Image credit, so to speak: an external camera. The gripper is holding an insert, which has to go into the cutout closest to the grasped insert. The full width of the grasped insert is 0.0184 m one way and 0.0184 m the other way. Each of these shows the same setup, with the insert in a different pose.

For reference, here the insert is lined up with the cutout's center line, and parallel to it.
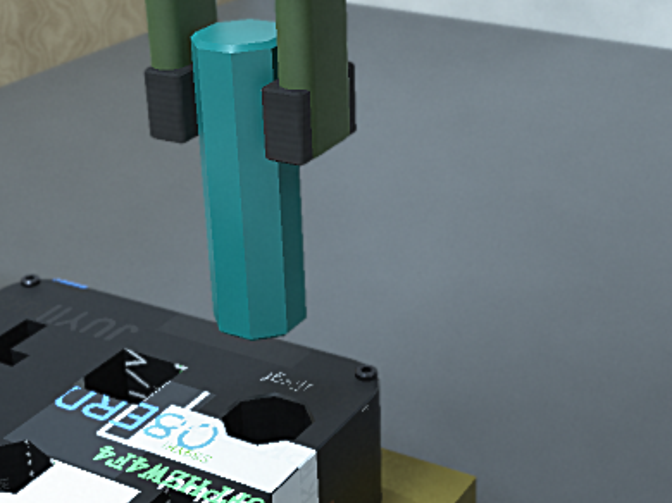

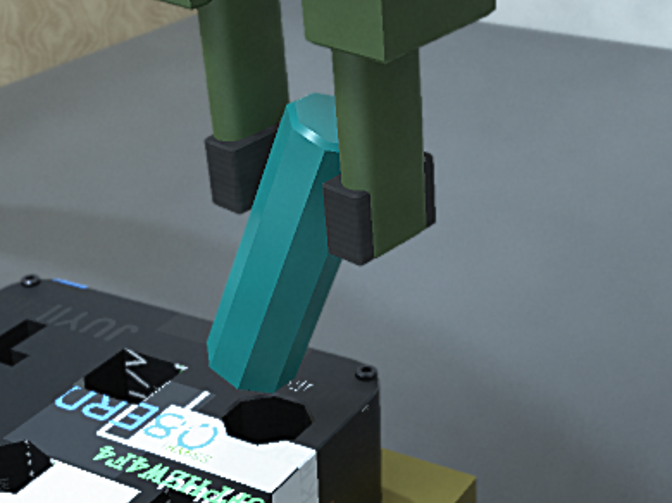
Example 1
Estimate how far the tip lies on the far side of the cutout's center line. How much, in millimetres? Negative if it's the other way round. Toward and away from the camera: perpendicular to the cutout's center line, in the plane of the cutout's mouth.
-4
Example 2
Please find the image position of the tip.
(249, 363)

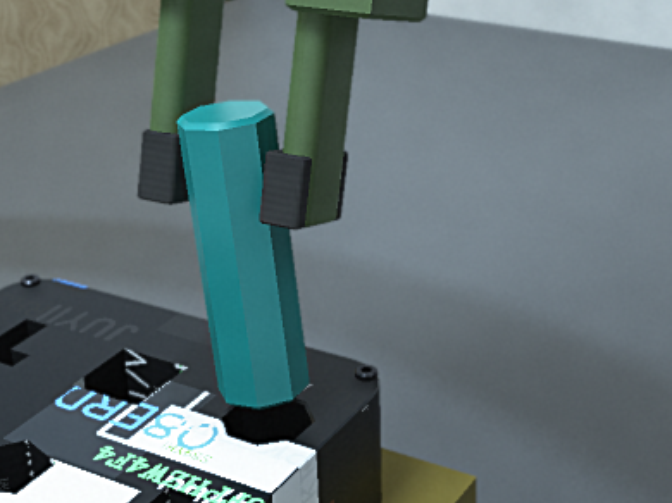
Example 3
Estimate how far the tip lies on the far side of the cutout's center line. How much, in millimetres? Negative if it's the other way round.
0
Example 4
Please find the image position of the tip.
(264, 390)

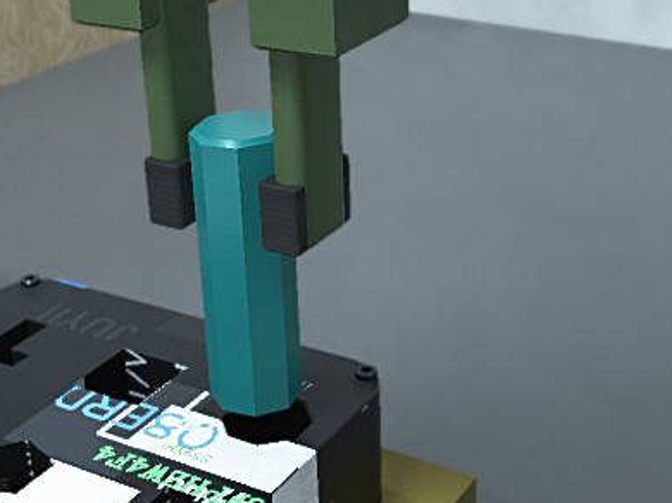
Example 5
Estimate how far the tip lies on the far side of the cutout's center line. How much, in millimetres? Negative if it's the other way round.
1
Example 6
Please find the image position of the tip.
(256, 395)
